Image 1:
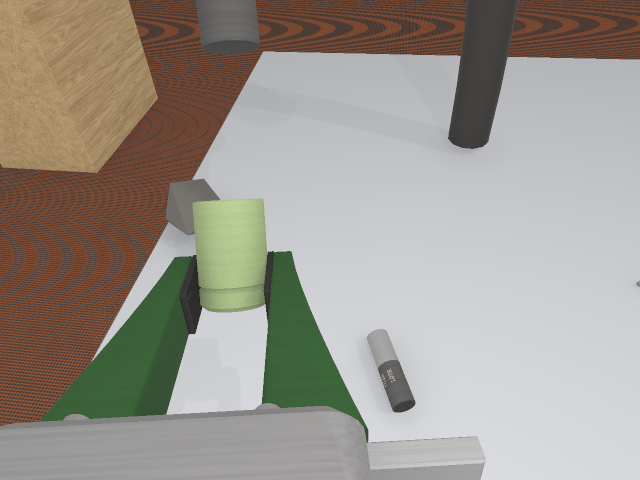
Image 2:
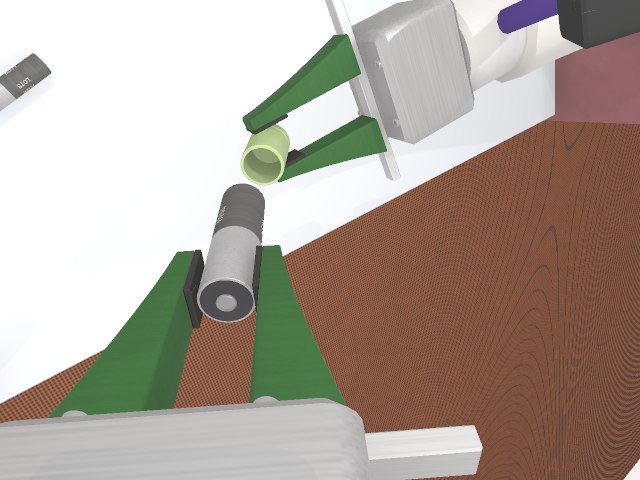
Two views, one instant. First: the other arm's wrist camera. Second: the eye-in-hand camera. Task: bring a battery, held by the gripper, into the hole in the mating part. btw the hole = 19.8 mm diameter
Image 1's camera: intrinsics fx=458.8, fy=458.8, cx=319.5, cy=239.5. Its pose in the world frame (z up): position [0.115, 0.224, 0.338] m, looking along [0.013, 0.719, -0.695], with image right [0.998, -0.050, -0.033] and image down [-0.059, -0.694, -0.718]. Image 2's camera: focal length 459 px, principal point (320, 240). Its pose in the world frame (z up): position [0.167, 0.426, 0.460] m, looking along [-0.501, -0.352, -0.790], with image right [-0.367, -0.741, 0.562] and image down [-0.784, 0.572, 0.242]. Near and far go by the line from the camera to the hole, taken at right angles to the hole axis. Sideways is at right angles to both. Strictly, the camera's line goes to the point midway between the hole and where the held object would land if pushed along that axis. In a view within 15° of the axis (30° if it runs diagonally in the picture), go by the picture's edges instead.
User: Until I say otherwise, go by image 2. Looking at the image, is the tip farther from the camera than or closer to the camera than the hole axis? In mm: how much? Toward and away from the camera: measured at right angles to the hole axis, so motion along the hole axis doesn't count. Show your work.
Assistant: Image 2: tip at (243, 202), hole at (262, 165)
Image 1: tip at (231, 48), hole at (228, 200)
Let g be the gap along the axis, d the offset away from image 2's camera, and s the offset to the right in image 2
s ≈ -2.5 mm
In image 2 it looks 17.3 mm out along the axis: 0.44 g + 0.9 d + 0.01 s = 17.3
In image 1 it looks 47.7 mm out along the axis: 1.0 g - 0.01 d + 0.01 s = 47.7
Solving: g = 47.7 mm, d = -4.1 mm
Answer: Closer, 4.1 mm
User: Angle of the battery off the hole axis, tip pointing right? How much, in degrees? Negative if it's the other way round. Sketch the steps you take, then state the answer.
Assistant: Tip at (243, 202)
50 mm back along its center line: (231, 272)
If it were straight, that would be at (217, 273)
The difference has a component of 12.6 px right
At about 3.0 px/mm, that's 12.6 / 3.0 = 4.2 mm
Its tail end leans asin(4.2 / 50) = 5° that way, so its tip points left
Answer: -5
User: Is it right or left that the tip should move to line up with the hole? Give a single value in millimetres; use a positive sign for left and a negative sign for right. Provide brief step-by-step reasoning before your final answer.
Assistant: Tip at (243, 202), hole at (262, 165)
Gap along the axis ≈ 47.7 mm
Pushed straight in, it lands at (259, 157)
Its miss has a component of 4.9 px left
Scale that way ≈ 1.96 px/mm
Offset = 4.9 / 1.96 = 2.5 mm
Answer: -2.5
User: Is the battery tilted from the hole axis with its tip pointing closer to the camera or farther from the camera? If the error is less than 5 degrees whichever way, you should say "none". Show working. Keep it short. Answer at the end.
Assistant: If it were straight, the battery would be seen about 31° from end-on
It's seen about 29° from end-on
Its tail end leans 31 - 29 = 2° closer to the camera, so its tip points farther from the camera
Answer: none
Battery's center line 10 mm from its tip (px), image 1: (227, 14)
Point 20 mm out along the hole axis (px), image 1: (223, 138)
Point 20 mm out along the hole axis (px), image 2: (256, 183)
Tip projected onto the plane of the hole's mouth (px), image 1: (242, 199)
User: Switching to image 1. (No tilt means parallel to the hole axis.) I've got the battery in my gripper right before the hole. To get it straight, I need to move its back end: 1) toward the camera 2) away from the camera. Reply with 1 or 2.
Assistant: 2
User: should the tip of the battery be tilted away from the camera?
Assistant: no
